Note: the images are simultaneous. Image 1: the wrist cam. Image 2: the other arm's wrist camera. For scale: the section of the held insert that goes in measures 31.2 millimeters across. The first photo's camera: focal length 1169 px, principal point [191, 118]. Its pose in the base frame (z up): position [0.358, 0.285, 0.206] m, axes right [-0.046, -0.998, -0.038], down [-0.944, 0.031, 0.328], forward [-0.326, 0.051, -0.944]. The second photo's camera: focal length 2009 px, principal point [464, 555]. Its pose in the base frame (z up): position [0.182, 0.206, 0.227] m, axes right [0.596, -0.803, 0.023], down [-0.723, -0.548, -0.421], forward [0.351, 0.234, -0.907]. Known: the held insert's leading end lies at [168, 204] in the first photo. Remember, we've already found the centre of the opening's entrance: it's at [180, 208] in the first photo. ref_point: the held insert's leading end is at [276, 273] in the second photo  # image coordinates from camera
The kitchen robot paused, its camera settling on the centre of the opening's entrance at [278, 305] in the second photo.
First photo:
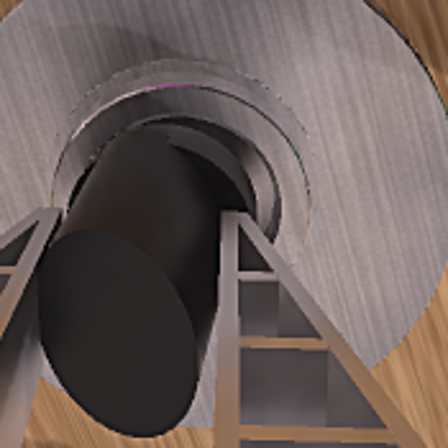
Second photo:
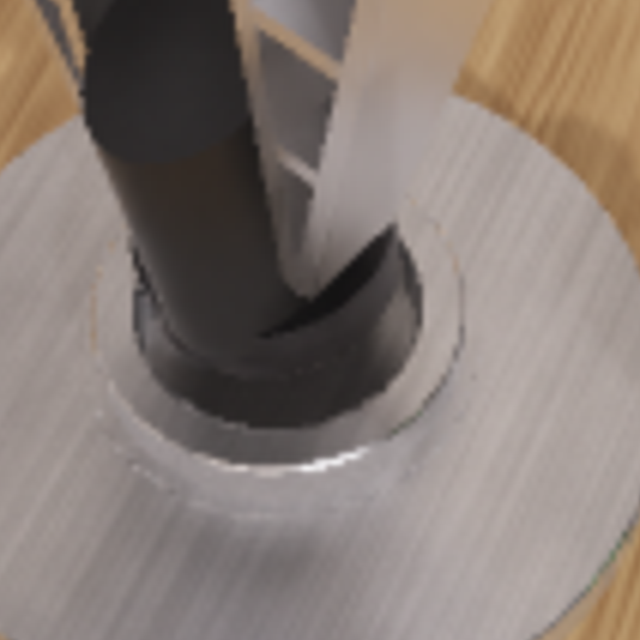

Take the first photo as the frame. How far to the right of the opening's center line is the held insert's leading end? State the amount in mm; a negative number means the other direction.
-2.1

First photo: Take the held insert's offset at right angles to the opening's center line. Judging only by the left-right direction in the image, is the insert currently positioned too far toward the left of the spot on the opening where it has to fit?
Yes

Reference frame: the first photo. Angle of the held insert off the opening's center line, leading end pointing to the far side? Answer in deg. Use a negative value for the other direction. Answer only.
-4

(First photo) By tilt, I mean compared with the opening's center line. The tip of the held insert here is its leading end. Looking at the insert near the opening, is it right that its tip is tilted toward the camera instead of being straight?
Yes

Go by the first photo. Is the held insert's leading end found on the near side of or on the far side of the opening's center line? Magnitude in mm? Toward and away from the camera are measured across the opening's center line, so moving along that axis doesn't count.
1.8 mm to the near side

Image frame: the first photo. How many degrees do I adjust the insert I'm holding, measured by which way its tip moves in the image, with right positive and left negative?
-6°

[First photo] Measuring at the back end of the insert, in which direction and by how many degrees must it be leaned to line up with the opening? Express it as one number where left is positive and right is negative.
-6°
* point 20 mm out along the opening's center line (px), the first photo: [174, 259]
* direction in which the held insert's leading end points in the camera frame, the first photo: [0.15, -0.37, 0.92]
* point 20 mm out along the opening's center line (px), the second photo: [267, 210]
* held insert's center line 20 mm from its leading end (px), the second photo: [244, 170]
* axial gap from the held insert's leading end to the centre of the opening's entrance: 2.7 mm
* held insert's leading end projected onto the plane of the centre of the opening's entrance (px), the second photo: [277, 285]
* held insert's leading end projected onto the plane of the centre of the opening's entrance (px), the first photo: [169, 197]

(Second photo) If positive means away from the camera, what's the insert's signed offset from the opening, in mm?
+2.8 mm

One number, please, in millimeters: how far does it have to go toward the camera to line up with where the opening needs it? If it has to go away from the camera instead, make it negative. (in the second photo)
+2.8 mm

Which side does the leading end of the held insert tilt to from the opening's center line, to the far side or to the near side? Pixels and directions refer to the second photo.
near side

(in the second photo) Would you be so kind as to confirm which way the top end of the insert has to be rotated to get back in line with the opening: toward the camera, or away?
Toward
